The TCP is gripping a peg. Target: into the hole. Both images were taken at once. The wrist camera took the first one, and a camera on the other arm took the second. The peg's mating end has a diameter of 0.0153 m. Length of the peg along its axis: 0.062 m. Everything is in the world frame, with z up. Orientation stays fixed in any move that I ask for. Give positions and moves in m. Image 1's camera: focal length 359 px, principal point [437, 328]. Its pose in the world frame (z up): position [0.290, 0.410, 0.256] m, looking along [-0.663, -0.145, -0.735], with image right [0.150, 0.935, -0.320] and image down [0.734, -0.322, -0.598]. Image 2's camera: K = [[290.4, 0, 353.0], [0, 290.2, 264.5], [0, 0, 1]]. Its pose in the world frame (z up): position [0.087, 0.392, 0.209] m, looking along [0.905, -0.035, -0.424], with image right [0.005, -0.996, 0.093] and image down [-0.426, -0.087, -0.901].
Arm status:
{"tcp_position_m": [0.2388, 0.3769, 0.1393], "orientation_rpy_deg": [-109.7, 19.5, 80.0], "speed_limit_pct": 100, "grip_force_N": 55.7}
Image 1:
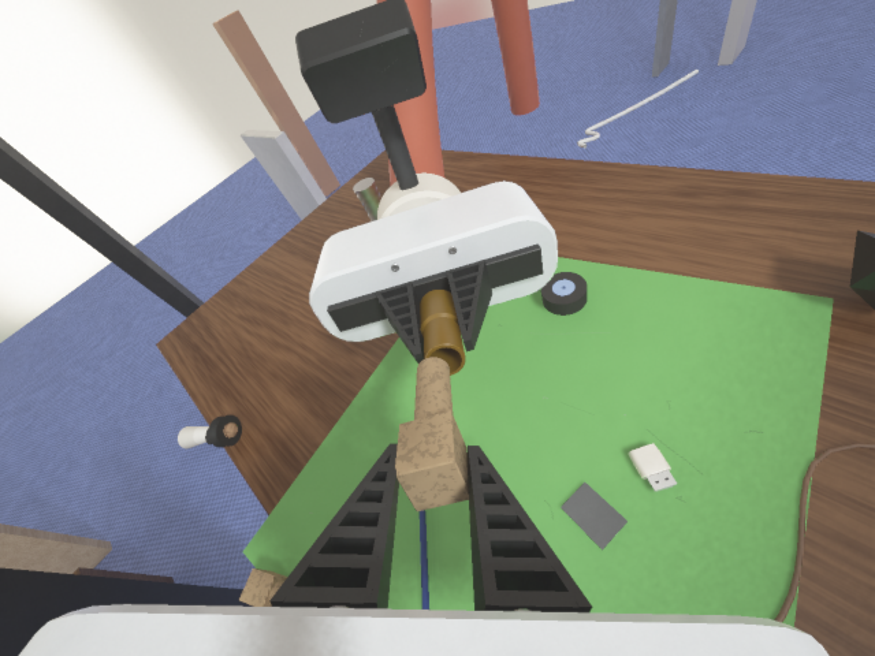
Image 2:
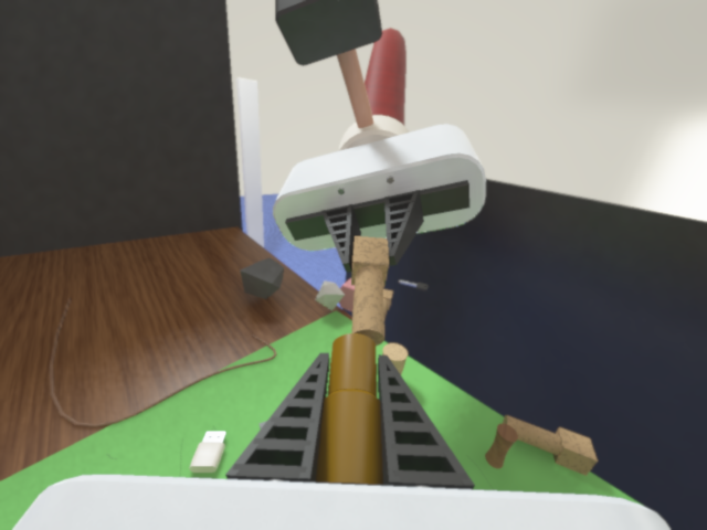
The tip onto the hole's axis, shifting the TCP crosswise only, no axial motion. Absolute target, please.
[0.2388, 0.3831, 0.1392]
